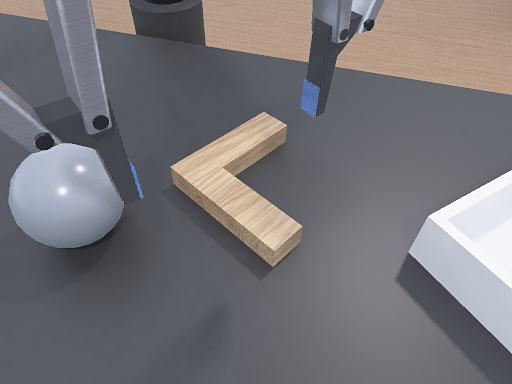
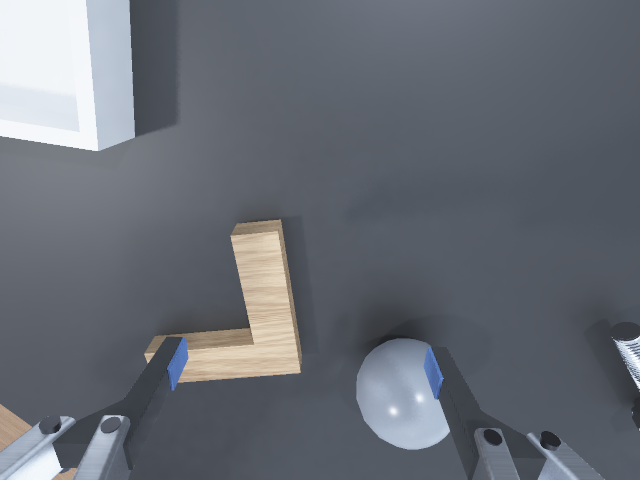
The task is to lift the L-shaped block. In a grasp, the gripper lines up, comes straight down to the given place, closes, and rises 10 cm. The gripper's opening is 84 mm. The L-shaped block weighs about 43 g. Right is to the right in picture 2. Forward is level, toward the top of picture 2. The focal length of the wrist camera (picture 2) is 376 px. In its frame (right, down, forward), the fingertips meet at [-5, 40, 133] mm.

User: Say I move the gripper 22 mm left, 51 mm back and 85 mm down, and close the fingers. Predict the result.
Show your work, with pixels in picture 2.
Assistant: Open fingertips: [208, 318] and [344, 324]
Their height above the table: 9 mm
Way in: clear.
The fingers overlap it by 8 mm from their tips.
Width at the pads: 26 mm
Once gripped, the pads press on it about 10° from head-on.
Weight: about 43 g
Center of mass: [243, 325], 20 mm horizontally from the middle of where it's gripped
The pads can hold that.
Answer: It's held firmly, and lifts cleanly.
